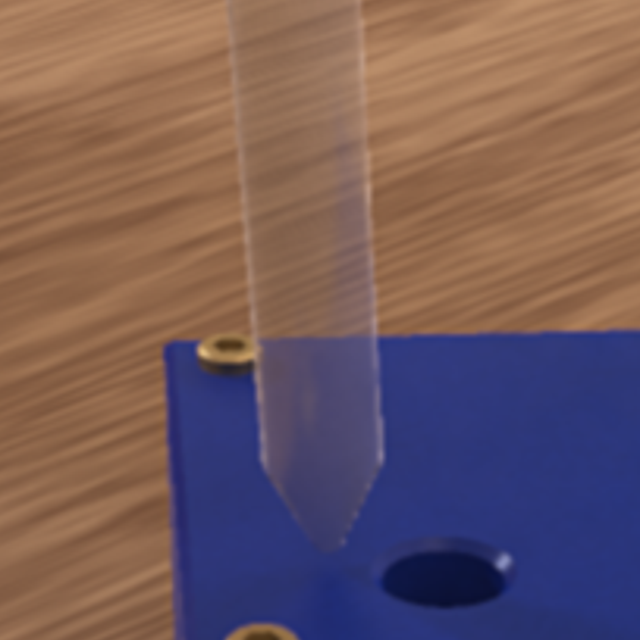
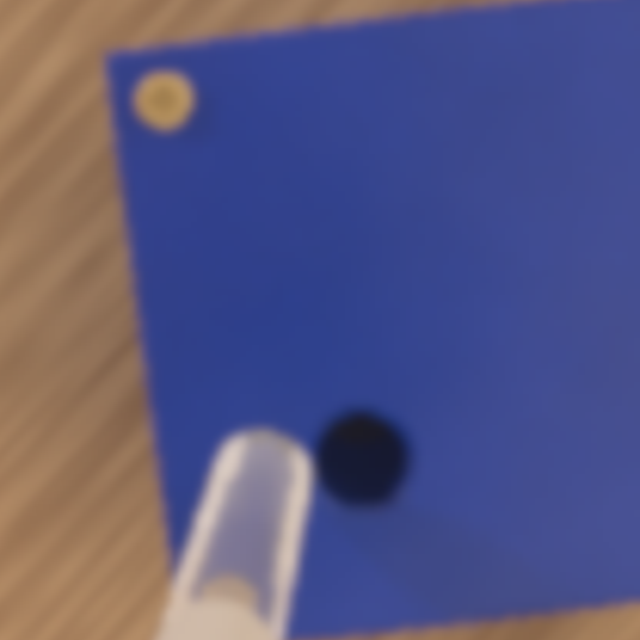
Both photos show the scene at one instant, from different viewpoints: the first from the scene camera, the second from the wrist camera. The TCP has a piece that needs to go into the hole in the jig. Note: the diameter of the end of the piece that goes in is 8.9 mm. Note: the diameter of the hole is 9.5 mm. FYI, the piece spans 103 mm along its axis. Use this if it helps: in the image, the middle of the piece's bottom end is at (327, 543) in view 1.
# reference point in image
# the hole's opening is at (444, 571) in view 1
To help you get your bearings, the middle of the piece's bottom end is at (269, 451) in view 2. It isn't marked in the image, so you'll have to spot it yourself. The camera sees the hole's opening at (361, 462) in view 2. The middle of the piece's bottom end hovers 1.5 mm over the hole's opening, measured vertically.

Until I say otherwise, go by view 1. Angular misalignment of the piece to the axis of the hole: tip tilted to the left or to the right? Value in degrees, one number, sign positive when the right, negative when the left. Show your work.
Tip at (327, 543)
30 mm back along its center line: (306, 204)
If it were straight, that would be at (325, 175)
The difference has a component of 17.8 px to the left
At about 14.2 px/mm, that's 17.8 / 14.2 = 1.3 mm
Its rear end leans asin(1.3 / 30) = 2° that way, so its tip points to the right
Answer: 2

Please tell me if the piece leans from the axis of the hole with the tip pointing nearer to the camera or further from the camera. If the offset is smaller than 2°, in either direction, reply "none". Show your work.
If it were straight, the piece would be seen about 61° from end-on
It's seen about 52° from end-on
Its rear end leans 61 - 52 = 9° nearer to the camera, so its tip points further from the camera
Answer: Further

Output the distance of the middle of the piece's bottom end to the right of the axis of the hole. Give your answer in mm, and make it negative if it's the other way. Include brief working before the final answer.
Tip at (327, 543), hole at (444, 571)
Gap along the axis ≈ 1.5 mm
Pushed straight in, it lands at (328, 560)
Its miss has a component of 116.1 px to the left
Scale that way ≈ 13.08 px/mm
Offset = 116.1 / 13.08 = 8.9 mm
Answer: -8.9

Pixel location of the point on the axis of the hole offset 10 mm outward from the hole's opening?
(446, 455)

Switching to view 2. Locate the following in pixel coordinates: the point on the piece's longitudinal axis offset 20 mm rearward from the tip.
(251, 519)

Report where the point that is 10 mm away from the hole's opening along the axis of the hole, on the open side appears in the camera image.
(361, 478)

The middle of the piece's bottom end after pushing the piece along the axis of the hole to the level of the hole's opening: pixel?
(269, 449)

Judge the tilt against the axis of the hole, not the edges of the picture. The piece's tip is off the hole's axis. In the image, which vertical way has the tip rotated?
Up

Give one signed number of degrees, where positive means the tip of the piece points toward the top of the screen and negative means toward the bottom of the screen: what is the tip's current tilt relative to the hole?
9
